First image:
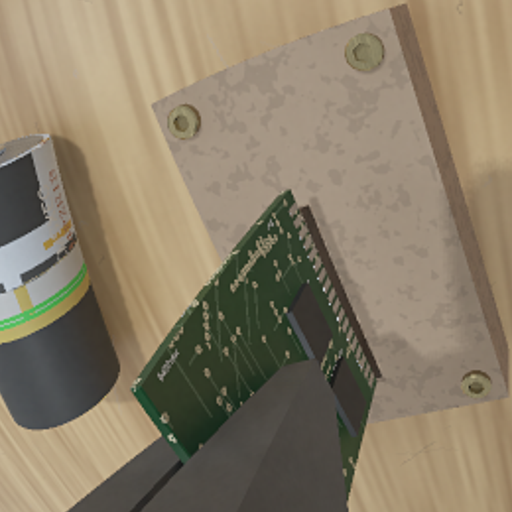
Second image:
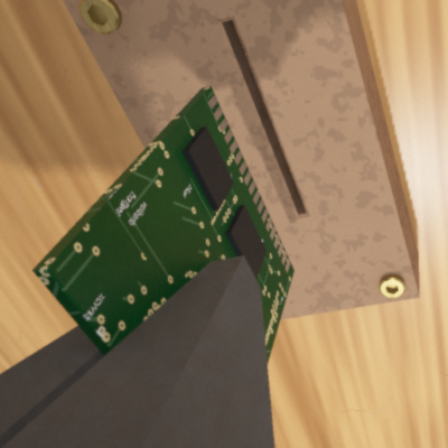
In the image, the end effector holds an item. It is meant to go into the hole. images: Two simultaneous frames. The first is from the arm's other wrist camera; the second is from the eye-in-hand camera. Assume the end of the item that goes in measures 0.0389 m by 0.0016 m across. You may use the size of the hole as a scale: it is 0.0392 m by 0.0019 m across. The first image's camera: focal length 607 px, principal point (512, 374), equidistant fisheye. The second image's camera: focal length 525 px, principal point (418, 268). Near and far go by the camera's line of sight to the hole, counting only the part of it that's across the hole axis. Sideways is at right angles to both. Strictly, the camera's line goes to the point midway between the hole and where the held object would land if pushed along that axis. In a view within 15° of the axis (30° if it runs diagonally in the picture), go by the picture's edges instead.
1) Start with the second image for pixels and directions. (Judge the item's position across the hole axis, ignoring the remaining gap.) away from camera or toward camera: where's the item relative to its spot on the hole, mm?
away from camera, 7.1 mm
